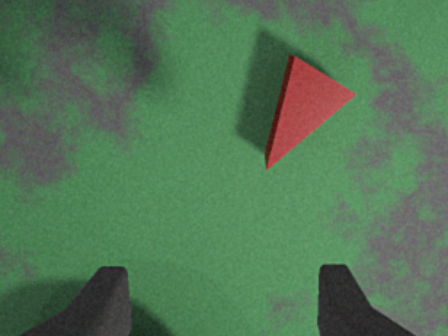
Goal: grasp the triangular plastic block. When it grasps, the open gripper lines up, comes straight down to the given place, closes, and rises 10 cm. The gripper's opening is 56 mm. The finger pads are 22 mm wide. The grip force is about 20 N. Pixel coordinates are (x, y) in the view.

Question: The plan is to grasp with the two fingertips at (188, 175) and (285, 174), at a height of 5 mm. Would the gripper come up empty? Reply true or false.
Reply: true
